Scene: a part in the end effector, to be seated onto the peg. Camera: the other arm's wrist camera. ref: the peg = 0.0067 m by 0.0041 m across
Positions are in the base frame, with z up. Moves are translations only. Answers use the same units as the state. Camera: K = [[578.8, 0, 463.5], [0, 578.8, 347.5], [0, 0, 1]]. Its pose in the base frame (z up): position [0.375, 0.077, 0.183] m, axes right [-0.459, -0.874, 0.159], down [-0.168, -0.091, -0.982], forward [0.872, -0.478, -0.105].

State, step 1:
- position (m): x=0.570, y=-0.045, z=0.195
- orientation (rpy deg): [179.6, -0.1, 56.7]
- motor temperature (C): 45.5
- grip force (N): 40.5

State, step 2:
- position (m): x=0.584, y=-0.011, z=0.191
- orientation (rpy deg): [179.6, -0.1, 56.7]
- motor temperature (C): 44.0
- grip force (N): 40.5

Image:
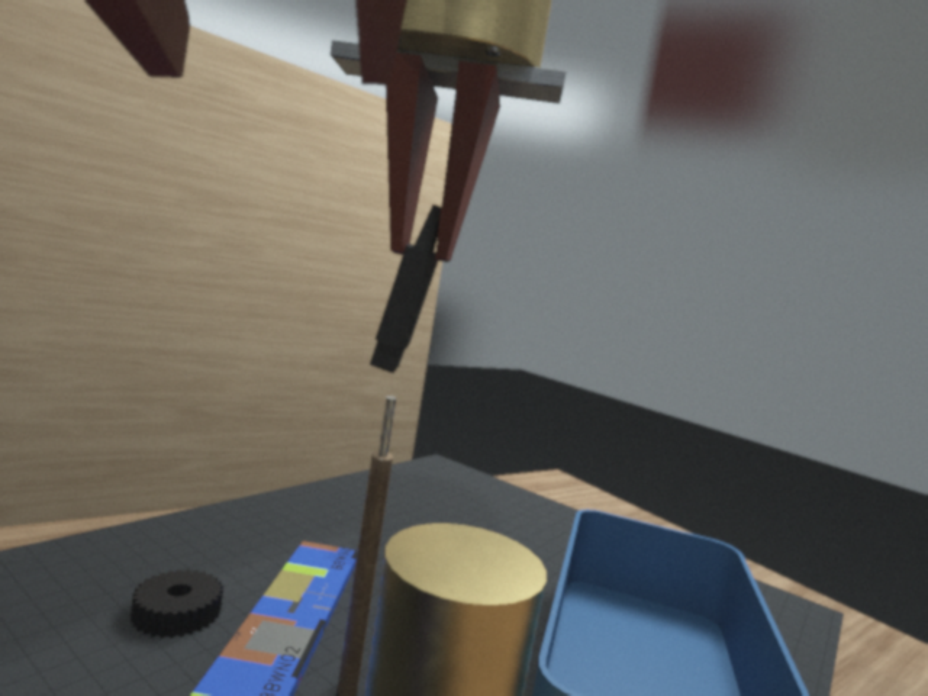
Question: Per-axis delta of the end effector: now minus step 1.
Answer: x=0.014, y=0.034, z=-0.004
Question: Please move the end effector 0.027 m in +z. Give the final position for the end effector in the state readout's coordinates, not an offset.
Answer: x=0.584, y=-0.011, z=0.218
